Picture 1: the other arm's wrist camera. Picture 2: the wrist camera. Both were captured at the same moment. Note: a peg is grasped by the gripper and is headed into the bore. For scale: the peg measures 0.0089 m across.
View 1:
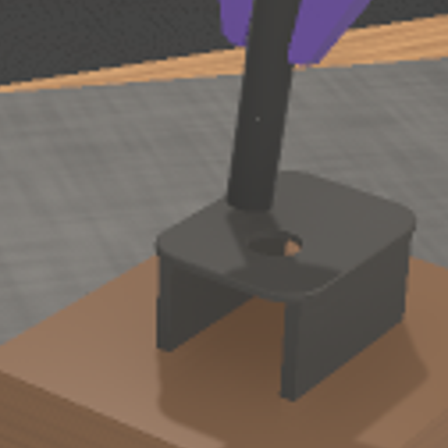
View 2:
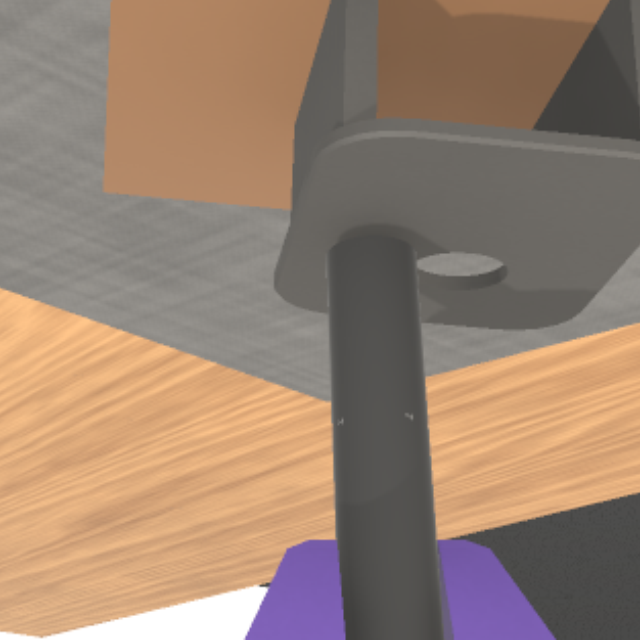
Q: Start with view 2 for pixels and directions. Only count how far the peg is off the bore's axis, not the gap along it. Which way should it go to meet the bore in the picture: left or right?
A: Right
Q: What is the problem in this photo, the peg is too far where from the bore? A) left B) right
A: A
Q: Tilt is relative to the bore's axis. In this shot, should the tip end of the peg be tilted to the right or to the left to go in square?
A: It should be tilted to the right.
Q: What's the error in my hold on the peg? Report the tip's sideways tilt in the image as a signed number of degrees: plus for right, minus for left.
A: -4°
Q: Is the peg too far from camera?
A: No
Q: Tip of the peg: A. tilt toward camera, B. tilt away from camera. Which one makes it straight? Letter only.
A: A
